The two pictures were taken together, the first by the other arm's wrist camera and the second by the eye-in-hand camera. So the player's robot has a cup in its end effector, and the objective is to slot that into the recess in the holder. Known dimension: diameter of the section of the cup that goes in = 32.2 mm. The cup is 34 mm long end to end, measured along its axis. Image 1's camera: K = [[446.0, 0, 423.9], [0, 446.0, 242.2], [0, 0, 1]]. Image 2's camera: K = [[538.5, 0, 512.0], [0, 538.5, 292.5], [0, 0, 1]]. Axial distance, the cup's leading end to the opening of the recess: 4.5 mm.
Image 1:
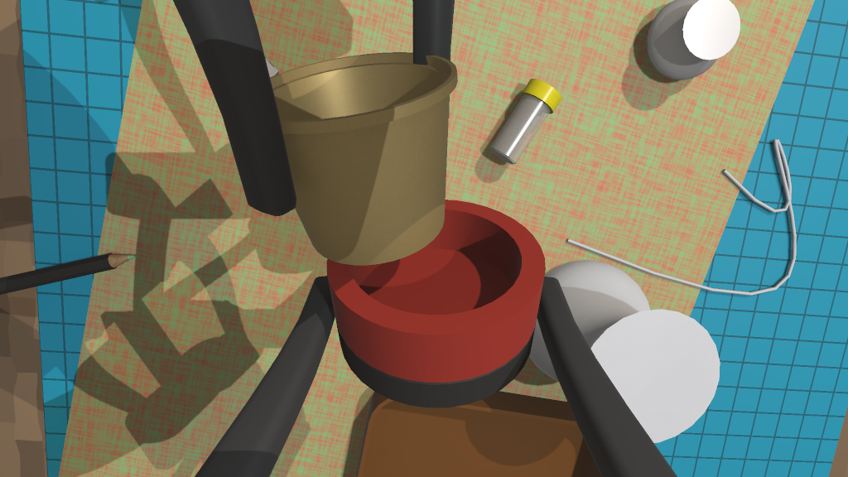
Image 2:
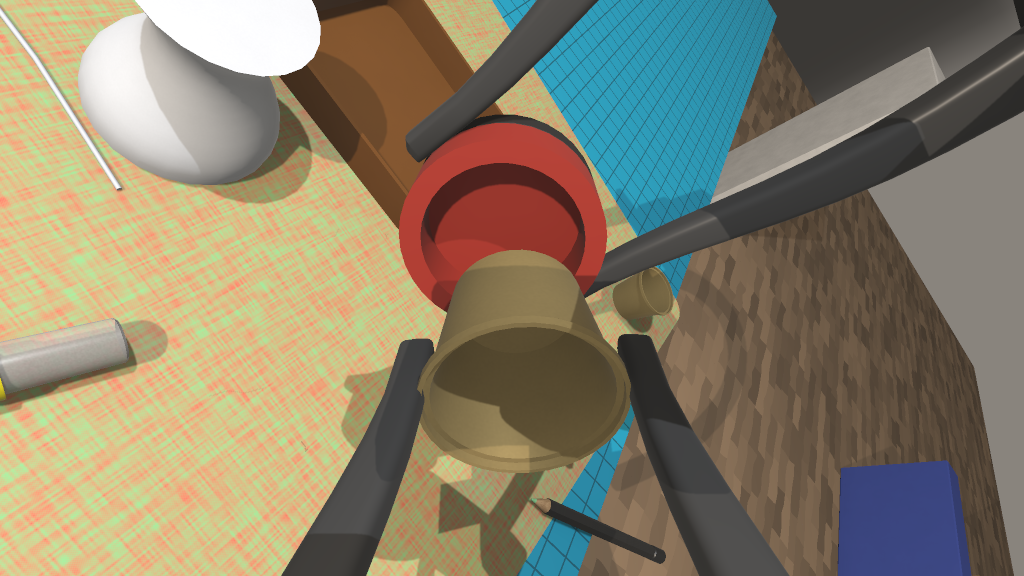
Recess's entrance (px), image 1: (435, 253)
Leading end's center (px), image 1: (377, 223)
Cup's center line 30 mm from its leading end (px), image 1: (352, 99)
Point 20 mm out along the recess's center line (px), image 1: (434, 177)
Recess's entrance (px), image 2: (502, 243)
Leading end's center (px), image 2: (516, 305)
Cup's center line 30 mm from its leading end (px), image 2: (523, 393)
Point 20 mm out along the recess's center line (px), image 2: (499, 285)
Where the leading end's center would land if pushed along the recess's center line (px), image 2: (516, 295)
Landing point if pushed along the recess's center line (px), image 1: (379, 238)

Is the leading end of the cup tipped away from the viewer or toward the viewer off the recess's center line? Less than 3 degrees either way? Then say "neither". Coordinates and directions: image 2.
Toward

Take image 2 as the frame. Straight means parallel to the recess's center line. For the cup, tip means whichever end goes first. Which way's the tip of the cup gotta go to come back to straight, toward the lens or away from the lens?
Away

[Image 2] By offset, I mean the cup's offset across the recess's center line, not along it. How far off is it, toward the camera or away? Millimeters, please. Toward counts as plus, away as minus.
-14.7 mm

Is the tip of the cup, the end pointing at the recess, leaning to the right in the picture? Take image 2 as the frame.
No

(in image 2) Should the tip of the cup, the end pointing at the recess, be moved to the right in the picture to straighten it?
Yes

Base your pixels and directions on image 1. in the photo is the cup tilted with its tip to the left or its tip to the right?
right

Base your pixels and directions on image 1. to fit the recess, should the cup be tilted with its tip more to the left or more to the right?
left
